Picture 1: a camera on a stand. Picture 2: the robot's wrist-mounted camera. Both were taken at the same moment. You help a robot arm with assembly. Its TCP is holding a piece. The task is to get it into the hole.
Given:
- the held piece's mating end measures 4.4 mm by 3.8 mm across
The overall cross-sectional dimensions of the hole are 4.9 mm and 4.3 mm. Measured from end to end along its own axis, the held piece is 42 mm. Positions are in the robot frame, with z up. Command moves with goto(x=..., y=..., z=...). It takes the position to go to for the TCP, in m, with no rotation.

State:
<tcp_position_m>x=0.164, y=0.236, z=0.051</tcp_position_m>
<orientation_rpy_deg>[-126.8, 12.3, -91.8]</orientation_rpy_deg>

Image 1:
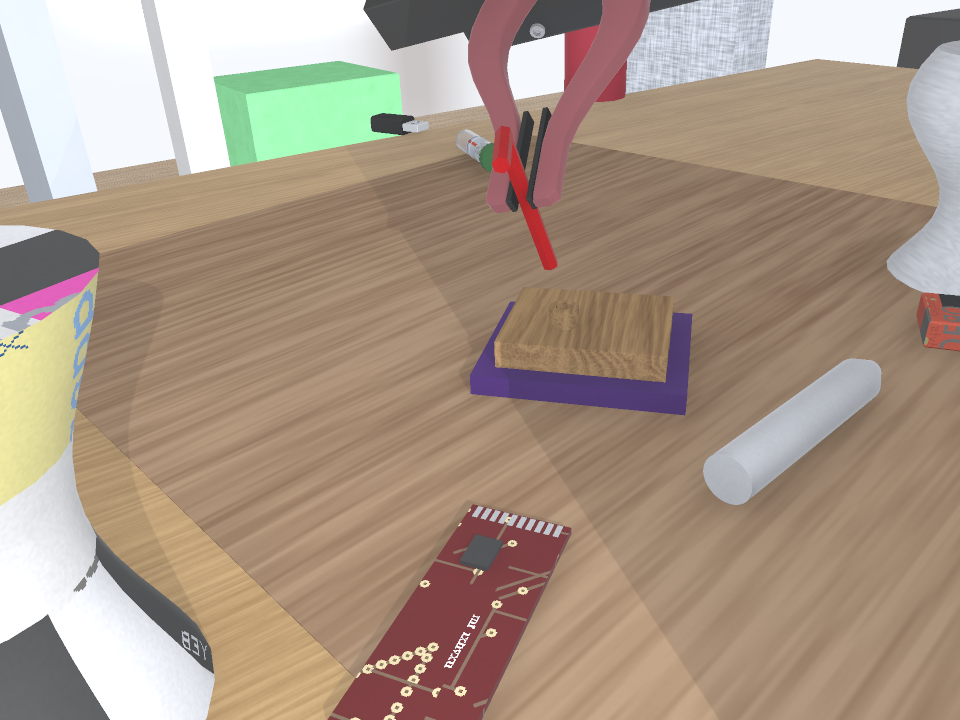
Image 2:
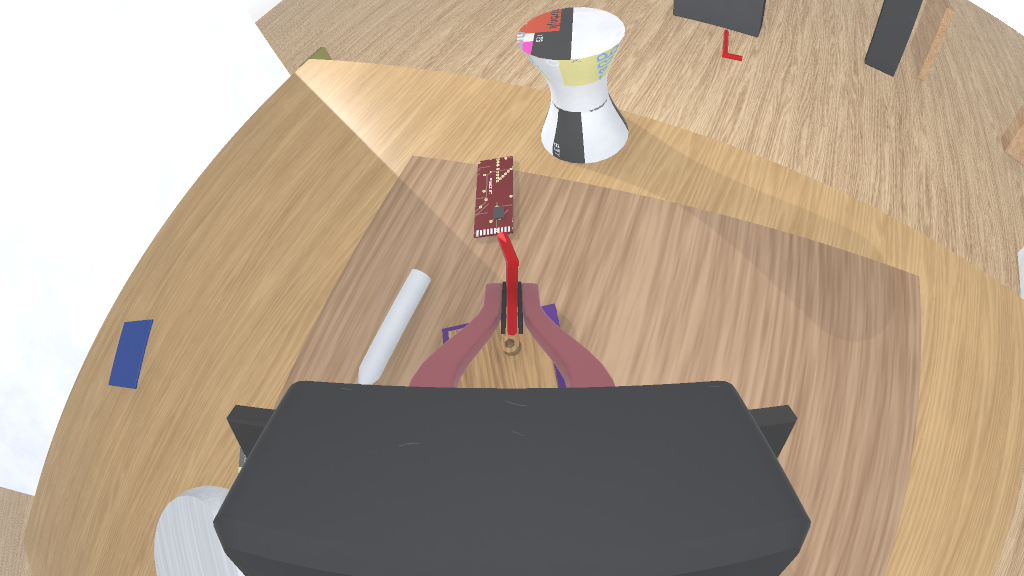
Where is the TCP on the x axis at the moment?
0.164 m
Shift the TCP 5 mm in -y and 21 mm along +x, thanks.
goto(x=0.185, y=0.231, z=0.051)
